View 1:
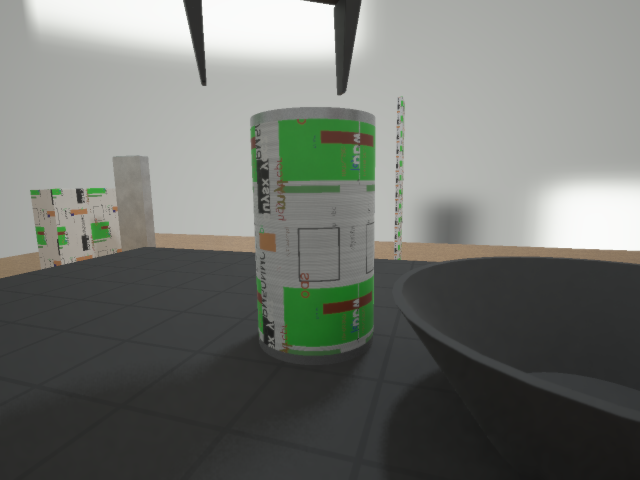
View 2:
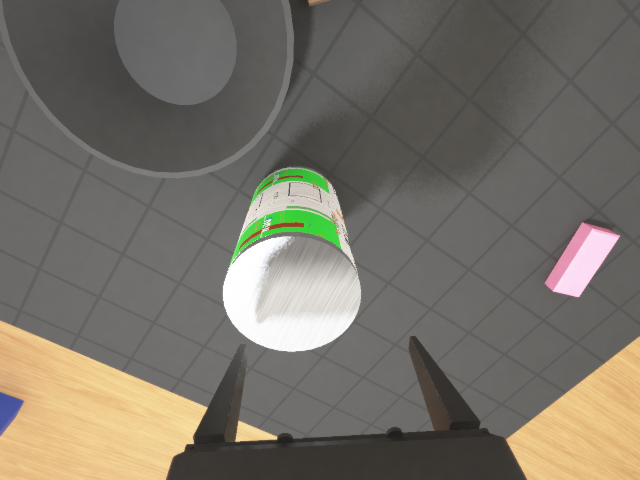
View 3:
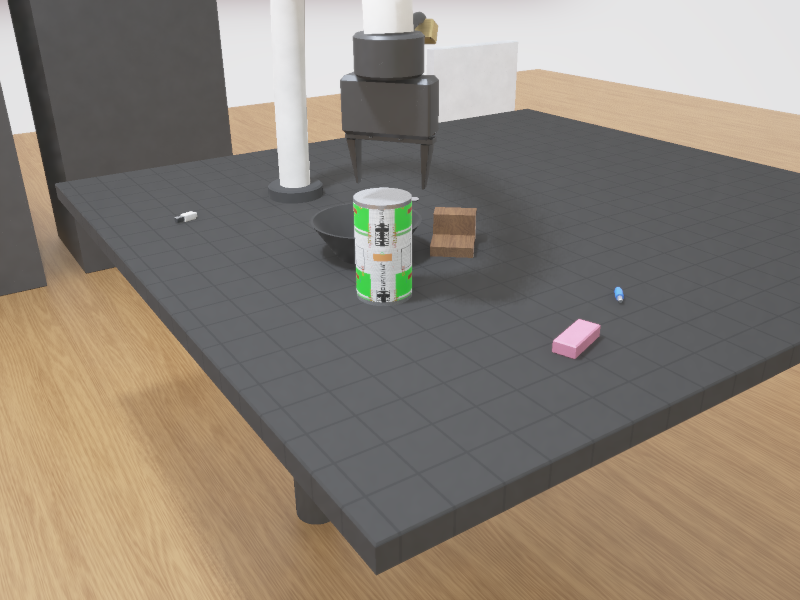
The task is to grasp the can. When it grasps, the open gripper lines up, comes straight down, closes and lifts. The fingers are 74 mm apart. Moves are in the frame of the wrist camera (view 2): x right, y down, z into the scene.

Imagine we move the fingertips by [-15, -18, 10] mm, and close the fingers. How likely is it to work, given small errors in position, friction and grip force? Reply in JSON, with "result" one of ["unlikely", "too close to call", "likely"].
{"result": "too close to call"}
